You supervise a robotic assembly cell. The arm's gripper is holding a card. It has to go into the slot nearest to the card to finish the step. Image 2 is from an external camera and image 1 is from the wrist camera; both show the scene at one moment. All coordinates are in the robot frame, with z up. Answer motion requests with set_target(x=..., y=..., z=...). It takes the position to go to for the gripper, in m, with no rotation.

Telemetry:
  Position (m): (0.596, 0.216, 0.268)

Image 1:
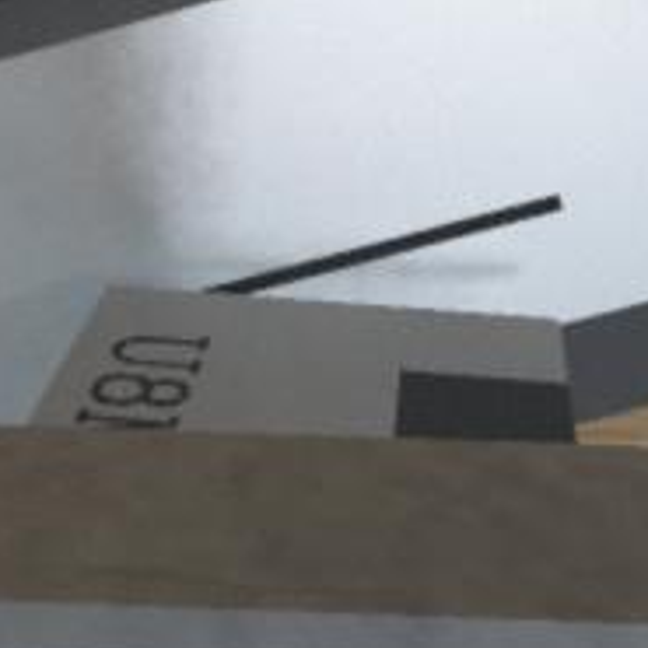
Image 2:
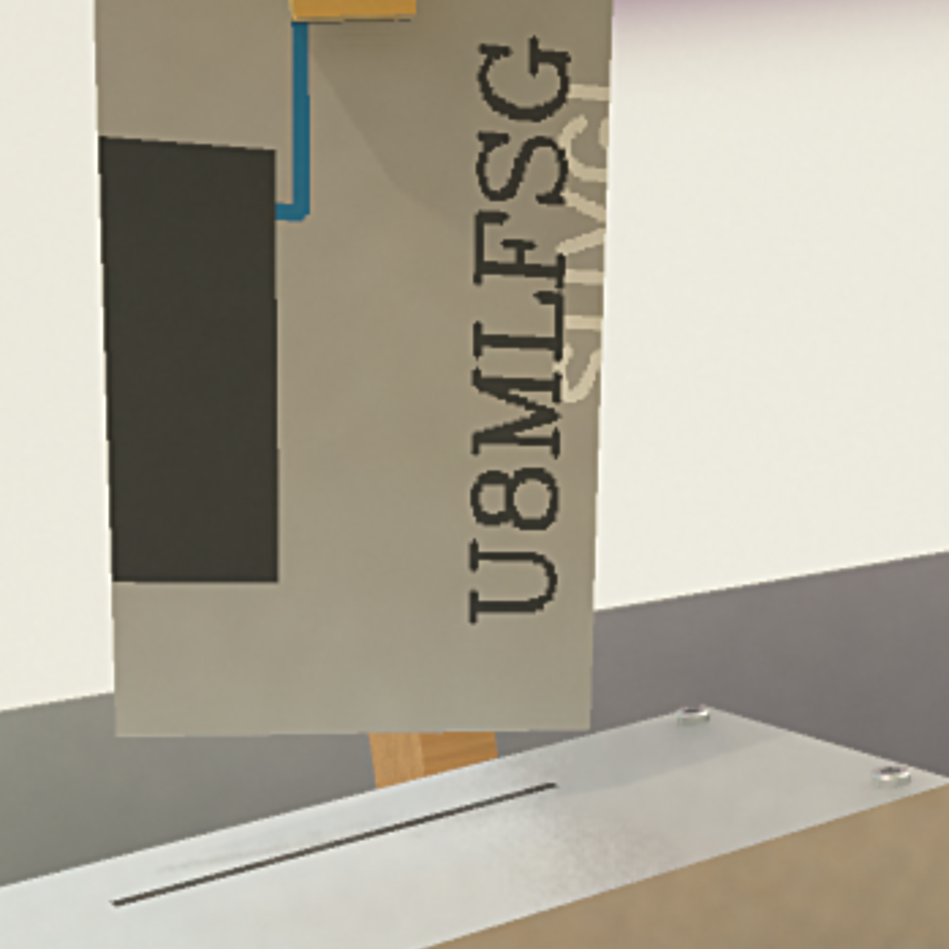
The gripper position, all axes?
(0.596, 0.216, 0.268)
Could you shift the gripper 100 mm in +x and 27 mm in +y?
set_target(x=0.696, y=0.243, z=0.268)
